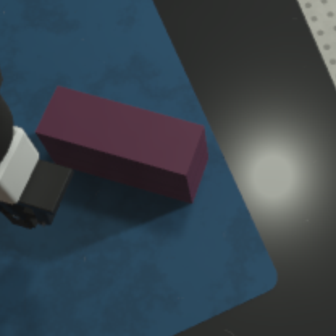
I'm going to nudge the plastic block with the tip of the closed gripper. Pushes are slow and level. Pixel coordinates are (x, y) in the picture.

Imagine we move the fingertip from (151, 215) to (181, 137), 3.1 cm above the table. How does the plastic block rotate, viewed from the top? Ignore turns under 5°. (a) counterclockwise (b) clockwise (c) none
a
